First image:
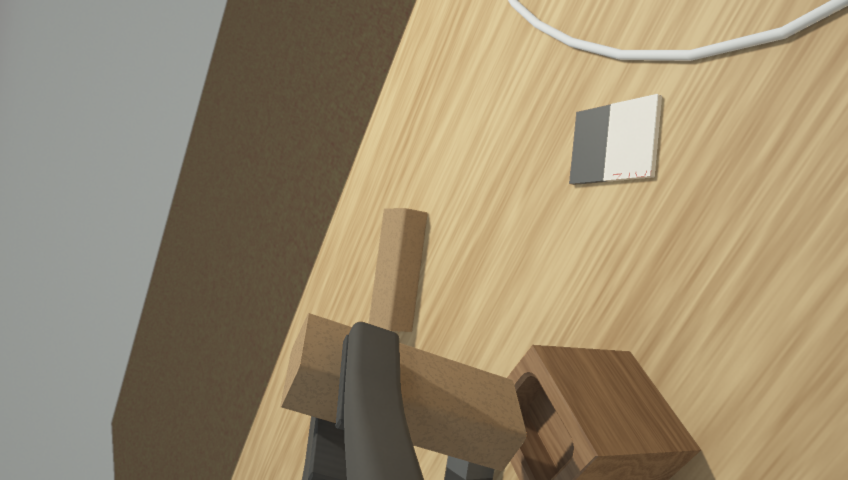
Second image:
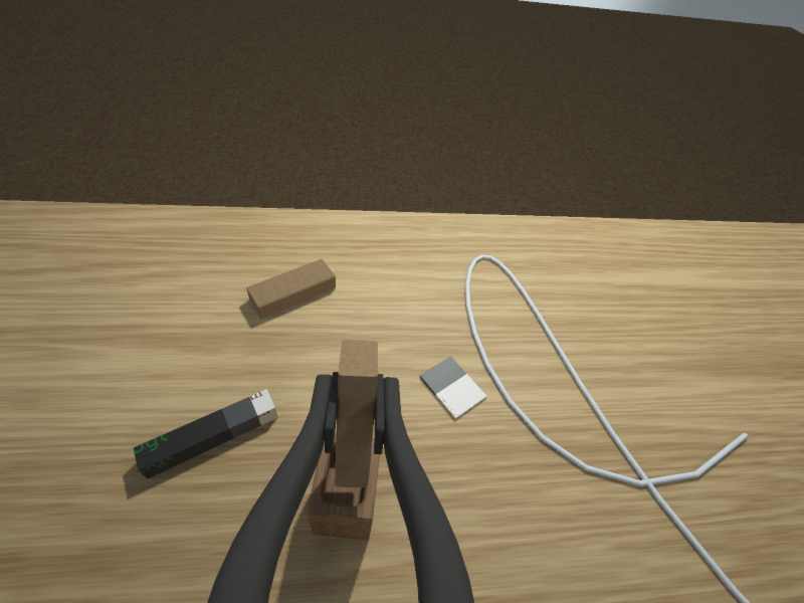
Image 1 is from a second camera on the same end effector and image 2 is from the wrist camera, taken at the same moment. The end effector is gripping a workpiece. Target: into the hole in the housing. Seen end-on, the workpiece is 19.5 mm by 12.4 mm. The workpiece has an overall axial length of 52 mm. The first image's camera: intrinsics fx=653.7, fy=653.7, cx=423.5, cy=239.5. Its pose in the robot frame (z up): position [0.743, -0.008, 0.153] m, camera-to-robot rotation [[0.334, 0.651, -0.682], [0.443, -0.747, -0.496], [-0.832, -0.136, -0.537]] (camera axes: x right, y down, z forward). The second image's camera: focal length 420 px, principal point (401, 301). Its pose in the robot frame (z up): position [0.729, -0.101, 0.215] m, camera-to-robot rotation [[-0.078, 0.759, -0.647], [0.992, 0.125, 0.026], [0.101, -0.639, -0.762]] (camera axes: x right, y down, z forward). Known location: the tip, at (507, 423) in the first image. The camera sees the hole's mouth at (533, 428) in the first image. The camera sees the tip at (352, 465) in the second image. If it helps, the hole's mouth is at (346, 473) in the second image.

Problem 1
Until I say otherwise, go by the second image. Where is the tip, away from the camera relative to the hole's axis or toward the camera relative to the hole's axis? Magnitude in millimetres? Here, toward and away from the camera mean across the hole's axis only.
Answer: 0 mm
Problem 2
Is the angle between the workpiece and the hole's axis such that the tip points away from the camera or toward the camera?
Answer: toward
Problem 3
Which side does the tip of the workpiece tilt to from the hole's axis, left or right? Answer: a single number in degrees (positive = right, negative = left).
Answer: -1
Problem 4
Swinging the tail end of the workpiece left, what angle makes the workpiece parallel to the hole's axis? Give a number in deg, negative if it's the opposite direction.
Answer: 1
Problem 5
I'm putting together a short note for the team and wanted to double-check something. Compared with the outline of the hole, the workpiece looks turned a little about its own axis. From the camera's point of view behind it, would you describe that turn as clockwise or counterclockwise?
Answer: Counterclockwise
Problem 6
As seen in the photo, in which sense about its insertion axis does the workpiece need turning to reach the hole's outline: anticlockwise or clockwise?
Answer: clockwise
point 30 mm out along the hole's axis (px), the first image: (433, 431)
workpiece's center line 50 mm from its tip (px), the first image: (305, 361)
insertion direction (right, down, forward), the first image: [0.83, 0.14, 0.54]
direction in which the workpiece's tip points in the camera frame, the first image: [0.91, 0.34, 0.25]
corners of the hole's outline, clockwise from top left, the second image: (332, 443), (370, 447), (362, 506), (321, 501)
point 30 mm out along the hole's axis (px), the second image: (346, 445)
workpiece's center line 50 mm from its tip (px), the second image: (358, 362)
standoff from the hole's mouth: 10 mm
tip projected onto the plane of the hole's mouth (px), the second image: (352, 474)
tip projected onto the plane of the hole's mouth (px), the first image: (538, 423)
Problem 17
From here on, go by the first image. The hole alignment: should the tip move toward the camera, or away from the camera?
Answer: away
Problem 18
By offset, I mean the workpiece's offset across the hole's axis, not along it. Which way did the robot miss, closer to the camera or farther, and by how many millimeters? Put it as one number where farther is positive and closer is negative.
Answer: -2 mm
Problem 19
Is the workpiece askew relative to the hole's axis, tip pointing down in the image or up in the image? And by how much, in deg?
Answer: down, 16°
